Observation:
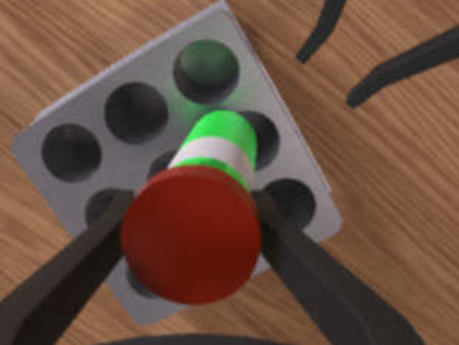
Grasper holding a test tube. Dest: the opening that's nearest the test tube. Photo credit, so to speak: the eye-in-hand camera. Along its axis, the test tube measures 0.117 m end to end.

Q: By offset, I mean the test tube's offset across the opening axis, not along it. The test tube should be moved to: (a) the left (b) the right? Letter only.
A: b
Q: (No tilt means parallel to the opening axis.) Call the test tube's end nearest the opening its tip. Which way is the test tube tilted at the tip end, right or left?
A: Right
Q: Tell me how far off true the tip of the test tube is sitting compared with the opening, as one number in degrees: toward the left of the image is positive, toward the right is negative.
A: -4°
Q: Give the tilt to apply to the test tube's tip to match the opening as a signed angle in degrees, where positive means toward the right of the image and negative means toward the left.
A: -4°
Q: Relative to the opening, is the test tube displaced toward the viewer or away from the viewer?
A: Toward the viewer
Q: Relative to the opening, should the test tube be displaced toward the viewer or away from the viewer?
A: Away from the viewer
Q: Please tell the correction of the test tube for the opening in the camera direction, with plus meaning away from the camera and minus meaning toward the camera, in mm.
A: +4.2 mm
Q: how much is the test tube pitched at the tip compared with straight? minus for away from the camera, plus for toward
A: -4°
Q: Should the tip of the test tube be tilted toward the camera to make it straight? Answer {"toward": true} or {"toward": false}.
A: {"toward": true}
